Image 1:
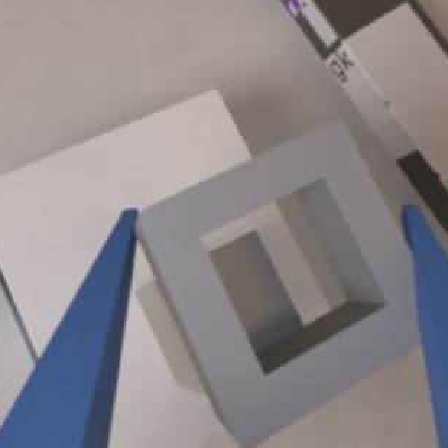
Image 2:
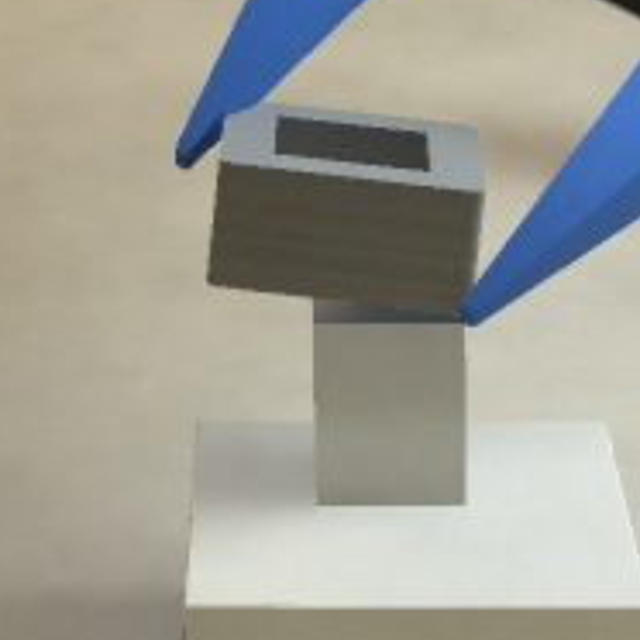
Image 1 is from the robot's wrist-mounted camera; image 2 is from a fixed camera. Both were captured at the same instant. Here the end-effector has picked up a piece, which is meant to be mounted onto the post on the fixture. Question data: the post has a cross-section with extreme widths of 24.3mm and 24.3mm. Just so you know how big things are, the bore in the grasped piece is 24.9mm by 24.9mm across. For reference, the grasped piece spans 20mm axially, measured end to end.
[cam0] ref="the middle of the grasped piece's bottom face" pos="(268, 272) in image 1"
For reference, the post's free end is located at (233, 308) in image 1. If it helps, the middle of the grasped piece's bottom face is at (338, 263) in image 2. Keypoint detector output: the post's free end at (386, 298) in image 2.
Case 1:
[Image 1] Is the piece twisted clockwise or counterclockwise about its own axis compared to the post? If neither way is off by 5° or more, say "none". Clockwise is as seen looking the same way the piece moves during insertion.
none

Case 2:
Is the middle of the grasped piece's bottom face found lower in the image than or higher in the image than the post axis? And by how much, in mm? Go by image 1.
higher, 5 mm

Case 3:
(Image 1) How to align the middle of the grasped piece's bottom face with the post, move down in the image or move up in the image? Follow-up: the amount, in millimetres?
down, 5 mm

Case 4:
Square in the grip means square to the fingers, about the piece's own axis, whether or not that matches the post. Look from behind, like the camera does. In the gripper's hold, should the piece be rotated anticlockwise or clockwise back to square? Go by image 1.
It should be rotated clockwise by 25.9 degrees.

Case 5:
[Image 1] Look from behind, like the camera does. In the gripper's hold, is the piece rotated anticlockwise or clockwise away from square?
It's rotated anticlockwise by 25.9 degrees.

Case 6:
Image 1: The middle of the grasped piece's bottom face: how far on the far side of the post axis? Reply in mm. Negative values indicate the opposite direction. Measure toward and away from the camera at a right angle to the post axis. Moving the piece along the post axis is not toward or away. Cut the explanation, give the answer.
7

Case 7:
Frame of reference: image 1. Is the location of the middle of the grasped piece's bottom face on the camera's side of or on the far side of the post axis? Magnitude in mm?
far side, 7 mm

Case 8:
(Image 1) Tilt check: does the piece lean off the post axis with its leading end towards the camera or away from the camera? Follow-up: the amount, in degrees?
away, 6.5°

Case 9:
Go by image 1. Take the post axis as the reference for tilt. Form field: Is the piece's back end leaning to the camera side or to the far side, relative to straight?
The back end leans 6.5° to the camera side.

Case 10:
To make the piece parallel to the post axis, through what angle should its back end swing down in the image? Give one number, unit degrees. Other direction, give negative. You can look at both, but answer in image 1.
-3.2

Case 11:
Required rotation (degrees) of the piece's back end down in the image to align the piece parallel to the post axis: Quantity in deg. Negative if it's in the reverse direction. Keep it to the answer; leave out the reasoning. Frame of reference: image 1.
-3.2
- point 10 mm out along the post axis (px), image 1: (247, 305)
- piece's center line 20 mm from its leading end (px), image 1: (295, 271)
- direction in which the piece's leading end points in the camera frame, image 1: [-0.20, 0.27, 0.94]
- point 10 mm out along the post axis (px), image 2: (385, 240)
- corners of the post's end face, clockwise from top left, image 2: (311, 275), (457, 274), (465, 322), (312, 323)
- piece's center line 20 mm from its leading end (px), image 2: (351, 145)
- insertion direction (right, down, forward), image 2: [0.03, 0.99, 0.16]
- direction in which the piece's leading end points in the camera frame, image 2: [-0.09, 0.98, 0.15]
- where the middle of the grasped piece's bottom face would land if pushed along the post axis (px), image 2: (339, 305)
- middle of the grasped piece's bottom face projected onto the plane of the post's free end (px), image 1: (257, 275)
